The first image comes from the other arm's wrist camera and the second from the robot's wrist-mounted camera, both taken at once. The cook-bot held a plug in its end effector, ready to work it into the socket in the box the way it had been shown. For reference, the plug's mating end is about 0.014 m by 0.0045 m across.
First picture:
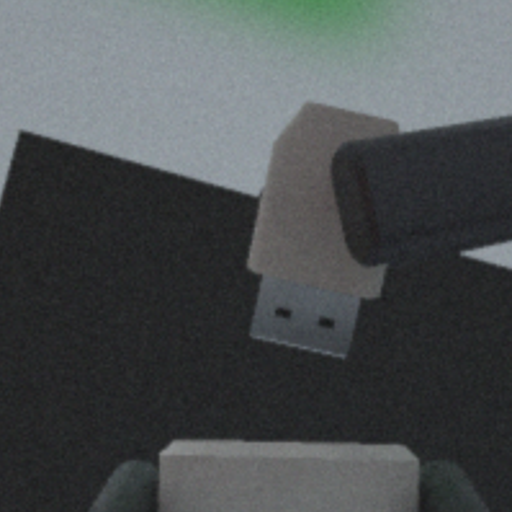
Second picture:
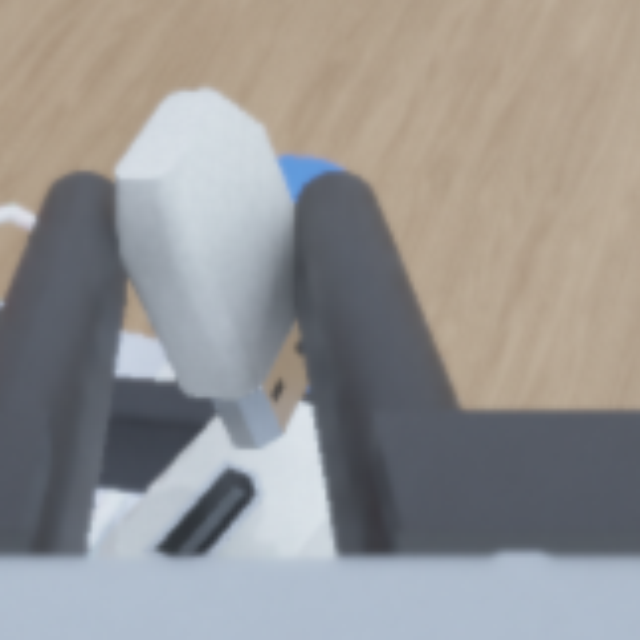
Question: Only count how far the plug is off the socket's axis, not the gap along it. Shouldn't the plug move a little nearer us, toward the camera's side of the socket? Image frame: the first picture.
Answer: Yes

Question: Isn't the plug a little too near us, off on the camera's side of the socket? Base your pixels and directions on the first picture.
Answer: No

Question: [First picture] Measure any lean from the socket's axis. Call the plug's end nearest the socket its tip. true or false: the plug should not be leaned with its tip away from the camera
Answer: true

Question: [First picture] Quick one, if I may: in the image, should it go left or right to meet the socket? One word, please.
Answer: right

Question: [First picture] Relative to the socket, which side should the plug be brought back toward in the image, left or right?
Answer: Right

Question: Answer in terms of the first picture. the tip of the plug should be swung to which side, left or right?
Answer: right
